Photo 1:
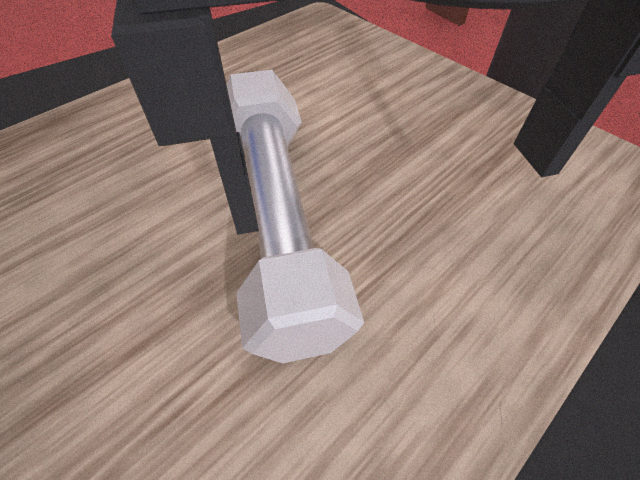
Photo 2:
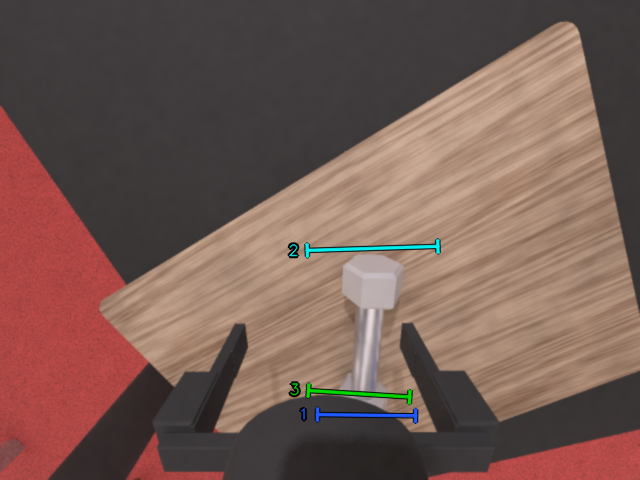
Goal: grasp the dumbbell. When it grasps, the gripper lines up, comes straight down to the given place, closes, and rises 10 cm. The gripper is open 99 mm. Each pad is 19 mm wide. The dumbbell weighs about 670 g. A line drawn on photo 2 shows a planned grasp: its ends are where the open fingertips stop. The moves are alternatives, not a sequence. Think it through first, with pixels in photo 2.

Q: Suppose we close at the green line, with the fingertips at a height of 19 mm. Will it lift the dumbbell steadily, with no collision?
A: Open fingertips: (308, 390) and (409, 397)
Way in: clear.
The fingers overlap it by 23 mm from their tips.
Width at the pads: 48 mm
Once gripped, the pads press on it head-on.
Weight: about 670 g
Center of mass: (366, 345), 56 mm horizontally from the middle of where it's gripped
That's more twist than the pads can resist.
Answer: No.

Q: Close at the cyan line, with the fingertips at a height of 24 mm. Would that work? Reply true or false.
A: Open fingertips: (307, 250) and (437, 246)
Way in: clear.
Between the pads: nothing. They close 3 mm to the side of it.
Answer: false
